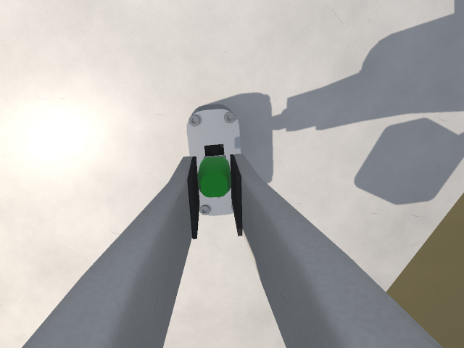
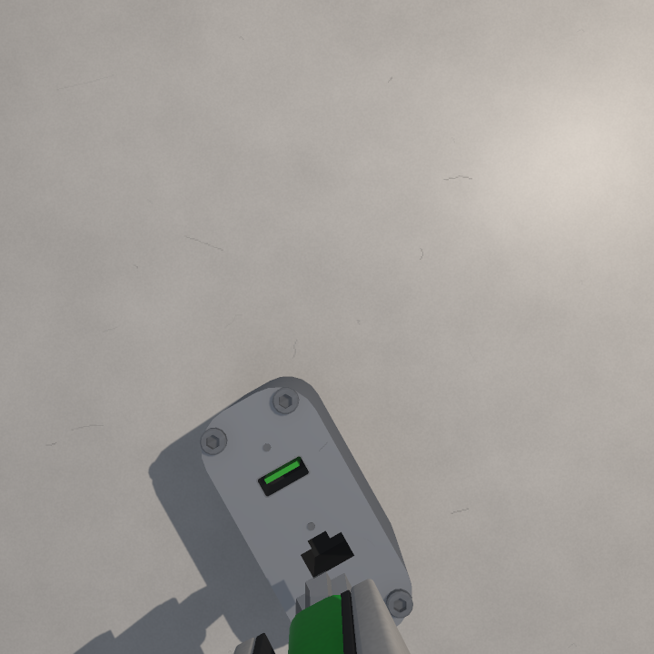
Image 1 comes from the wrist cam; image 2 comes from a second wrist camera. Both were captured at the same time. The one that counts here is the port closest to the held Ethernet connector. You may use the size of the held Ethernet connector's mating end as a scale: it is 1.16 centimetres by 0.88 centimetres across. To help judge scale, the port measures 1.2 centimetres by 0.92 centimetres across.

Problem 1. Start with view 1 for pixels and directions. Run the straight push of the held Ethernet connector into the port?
No. Twist the held Ethernet connector 2° counterclockwise, as seen from its rear end. Then push it straight in.
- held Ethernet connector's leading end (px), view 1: (215, 161)
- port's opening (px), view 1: (214, 150)
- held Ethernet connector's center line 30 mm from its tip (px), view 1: (214, 179)
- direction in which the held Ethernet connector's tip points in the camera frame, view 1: [-0.03, -0.30, 0.95]
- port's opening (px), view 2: (327, 555)
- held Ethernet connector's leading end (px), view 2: (327, 598)
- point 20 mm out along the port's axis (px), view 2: (327, 587)
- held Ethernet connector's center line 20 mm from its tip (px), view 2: (331, 646)
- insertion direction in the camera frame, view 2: [0.00, 0.01, 1.00]
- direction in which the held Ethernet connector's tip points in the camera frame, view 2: [-0.03, 0.01, 1.00]
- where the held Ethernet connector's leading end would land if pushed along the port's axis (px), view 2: (327, 555)
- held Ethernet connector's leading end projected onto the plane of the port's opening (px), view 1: (214, 150)
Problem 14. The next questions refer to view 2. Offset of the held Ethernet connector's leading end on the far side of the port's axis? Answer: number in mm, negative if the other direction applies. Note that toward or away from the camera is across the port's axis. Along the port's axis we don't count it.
0
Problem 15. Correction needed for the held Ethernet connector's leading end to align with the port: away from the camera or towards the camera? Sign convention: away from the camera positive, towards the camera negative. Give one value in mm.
0
